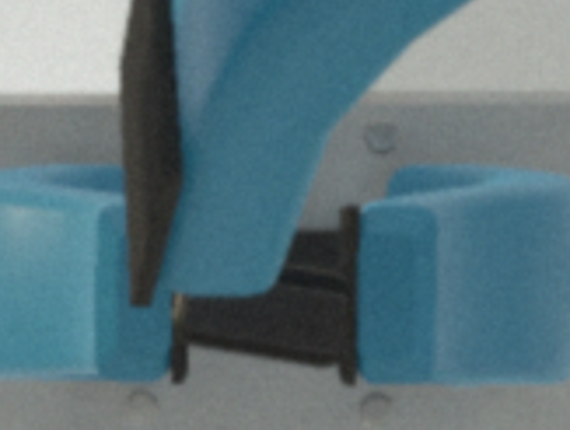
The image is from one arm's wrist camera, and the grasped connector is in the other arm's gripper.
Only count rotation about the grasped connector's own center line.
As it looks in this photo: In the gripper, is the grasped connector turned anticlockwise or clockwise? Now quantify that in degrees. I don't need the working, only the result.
9° clockwise
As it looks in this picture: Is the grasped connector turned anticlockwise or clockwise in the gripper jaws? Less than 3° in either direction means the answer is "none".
Clockwise
